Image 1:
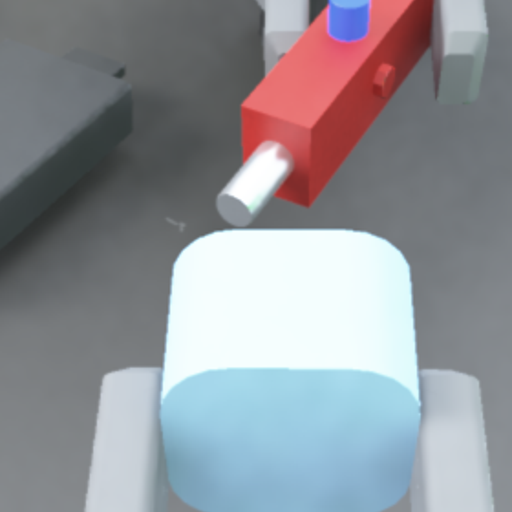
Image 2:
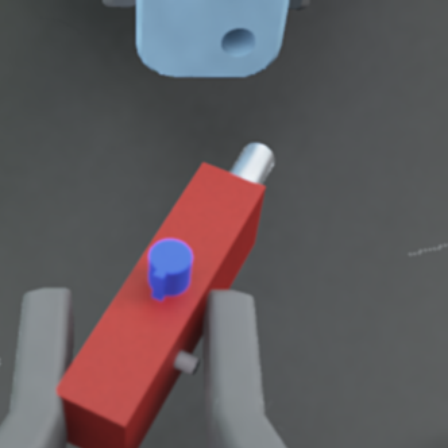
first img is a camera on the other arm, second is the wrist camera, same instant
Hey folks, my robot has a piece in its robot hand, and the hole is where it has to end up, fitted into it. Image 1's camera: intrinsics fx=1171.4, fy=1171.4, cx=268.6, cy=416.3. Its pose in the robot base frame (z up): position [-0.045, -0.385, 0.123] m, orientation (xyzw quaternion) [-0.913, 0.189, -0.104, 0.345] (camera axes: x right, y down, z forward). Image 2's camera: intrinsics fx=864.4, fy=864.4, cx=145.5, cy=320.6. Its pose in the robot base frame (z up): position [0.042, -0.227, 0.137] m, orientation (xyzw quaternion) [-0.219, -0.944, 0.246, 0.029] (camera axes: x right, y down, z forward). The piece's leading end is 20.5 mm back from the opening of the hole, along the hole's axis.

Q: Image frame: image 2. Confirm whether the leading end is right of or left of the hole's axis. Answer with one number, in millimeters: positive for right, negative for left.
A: 1.6

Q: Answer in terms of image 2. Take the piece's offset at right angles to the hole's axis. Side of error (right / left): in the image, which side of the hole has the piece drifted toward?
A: Right

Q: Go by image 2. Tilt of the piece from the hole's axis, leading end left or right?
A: right

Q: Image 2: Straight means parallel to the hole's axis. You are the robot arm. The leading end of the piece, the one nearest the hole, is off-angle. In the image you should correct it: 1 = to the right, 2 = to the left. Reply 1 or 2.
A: 2

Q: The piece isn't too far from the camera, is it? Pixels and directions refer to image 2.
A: Yes, it is.

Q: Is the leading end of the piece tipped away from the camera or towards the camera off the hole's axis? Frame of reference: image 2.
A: away

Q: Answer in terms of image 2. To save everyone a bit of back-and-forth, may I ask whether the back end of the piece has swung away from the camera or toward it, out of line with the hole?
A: Toward

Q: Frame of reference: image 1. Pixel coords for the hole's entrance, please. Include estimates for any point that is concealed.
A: [246, 334]

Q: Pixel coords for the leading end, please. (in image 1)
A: [233, 210]

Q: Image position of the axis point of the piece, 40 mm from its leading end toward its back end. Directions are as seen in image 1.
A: [385, 22]

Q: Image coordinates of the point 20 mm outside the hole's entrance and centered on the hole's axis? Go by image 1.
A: [252, 196]

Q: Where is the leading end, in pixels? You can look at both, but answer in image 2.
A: [259, 155]

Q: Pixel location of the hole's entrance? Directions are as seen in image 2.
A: [238, 42]

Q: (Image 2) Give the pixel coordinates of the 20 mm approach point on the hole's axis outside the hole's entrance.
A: [246, 140]

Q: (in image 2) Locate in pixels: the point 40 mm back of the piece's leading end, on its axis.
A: [122, 380]

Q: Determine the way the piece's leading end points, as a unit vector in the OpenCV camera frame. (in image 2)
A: [0.46, -0.74, 0.49]

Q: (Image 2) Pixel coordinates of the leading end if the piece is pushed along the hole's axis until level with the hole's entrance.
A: [250, 56]

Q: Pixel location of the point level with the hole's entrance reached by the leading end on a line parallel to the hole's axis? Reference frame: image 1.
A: [226, 351]

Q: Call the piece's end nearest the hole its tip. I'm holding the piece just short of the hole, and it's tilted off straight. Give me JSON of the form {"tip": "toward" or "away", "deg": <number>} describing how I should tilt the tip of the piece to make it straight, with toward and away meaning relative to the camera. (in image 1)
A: {"tip": "toward", "deg": 2}

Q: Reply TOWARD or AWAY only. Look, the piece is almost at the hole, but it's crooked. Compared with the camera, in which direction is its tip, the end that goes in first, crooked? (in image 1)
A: AWAY

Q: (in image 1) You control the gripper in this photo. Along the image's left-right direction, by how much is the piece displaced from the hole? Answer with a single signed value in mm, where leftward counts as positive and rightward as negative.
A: +1.9 mm

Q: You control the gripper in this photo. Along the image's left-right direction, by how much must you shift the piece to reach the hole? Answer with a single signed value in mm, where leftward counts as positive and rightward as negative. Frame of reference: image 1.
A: -1.9 mm
